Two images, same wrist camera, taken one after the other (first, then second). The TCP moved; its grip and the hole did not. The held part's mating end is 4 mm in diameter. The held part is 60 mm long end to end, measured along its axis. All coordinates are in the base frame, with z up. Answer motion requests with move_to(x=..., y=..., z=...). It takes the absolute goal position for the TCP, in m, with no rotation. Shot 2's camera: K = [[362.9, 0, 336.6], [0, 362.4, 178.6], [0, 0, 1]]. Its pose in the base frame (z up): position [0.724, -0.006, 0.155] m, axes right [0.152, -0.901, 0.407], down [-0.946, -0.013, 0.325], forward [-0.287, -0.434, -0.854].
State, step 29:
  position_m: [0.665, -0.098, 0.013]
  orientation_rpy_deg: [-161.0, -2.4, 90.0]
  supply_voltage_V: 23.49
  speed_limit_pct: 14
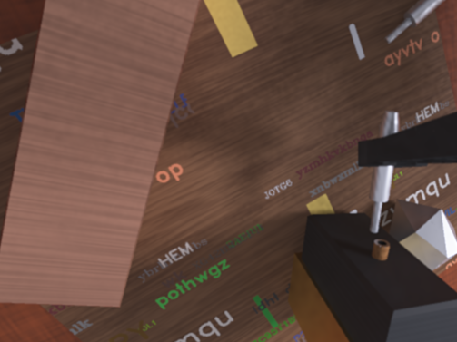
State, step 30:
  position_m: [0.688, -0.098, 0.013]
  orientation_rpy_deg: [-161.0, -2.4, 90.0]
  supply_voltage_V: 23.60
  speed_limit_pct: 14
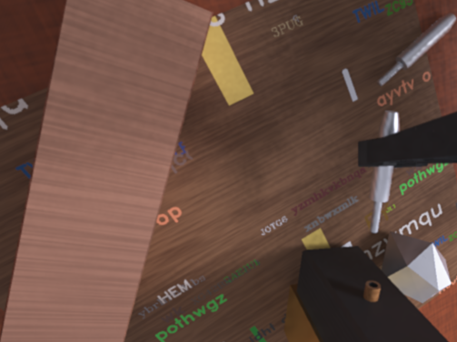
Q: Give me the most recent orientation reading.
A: [-161.0, -2.4, 90.0]
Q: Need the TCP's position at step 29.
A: [0.665, -0.098, 0.013]
